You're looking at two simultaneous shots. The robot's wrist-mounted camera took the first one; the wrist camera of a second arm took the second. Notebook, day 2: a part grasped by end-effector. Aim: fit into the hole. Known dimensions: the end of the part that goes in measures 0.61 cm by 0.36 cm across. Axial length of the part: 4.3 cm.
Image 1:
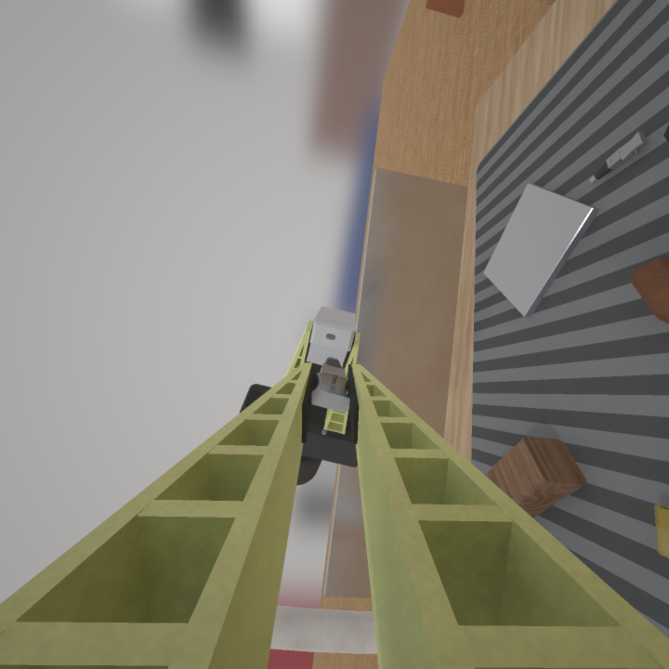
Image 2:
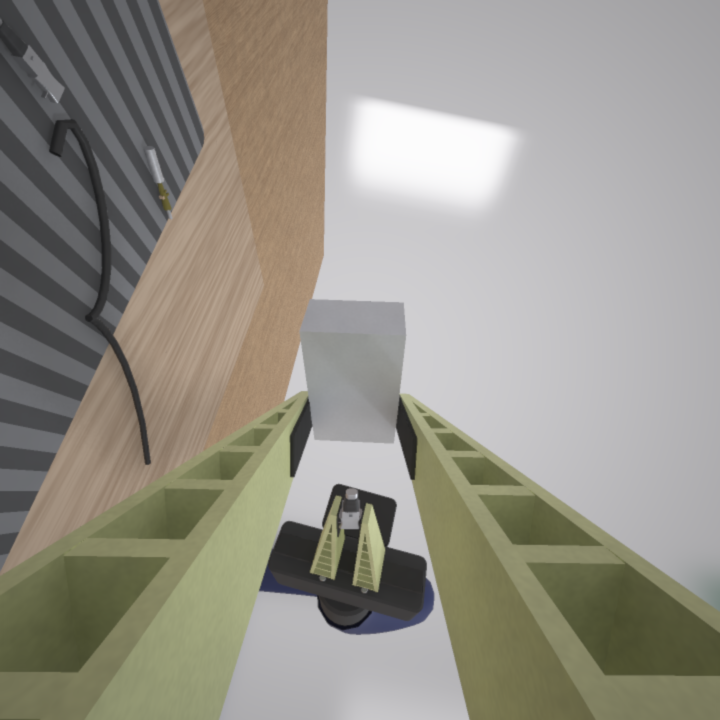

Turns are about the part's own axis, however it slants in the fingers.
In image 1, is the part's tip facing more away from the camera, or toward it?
away
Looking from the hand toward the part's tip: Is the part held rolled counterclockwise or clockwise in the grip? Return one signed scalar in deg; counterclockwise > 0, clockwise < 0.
-14
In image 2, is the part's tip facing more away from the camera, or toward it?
toward
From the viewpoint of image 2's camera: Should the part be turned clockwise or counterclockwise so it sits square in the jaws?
clockwise
